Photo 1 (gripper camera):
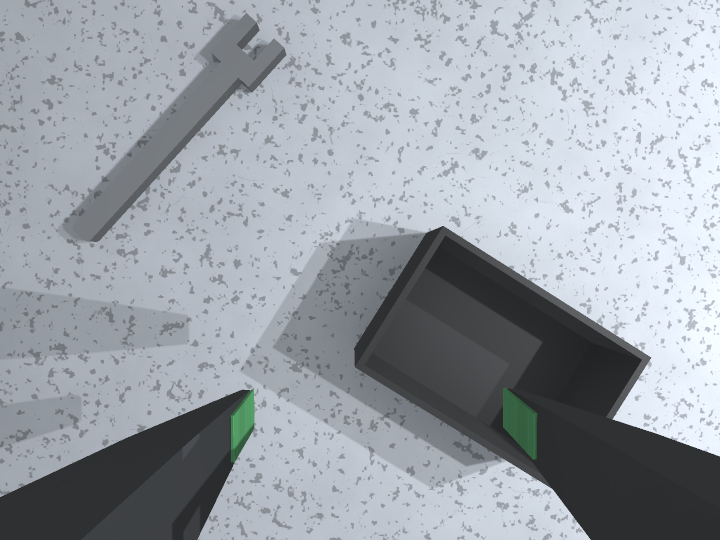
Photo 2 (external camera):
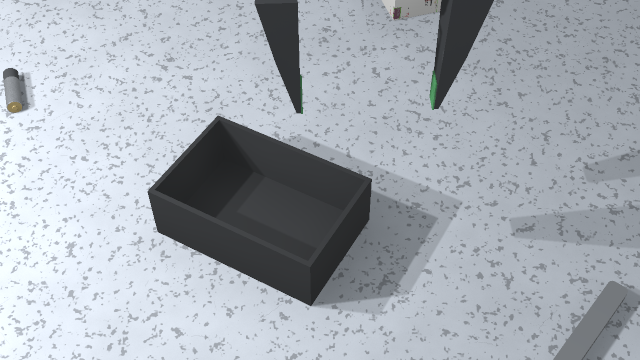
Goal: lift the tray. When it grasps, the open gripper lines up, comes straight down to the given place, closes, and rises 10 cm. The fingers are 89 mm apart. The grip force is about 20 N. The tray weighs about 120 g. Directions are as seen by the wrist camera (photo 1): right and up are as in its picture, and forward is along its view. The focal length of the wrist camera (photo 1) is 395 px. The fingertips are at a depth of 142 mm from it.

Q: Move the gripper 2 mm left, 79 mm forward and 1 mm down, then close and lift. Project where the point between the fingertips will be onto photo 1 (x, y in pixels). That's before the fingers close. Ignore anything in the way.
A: (369, 361)

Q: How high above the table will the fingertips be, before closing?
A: 60 mm

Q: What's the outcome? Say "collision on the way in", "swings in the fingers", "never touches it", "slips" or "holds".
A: never touches it

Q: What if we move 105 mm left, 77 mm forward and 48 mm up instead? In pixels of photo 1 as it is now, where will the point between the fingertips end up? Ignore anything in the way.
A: (182, 272)

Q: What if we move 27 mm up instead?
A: (379, 332)

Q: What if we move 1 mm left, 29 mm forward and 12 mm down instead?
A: (373, 413)

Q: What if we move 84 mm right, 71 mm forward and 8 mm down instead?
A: (528, 377)

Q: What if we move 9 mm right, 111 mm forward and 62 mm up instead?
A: (384, 250)

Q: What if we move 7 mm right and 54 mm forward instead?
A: (387, 369)

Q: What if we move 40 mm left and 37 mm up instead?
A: (266, 305)
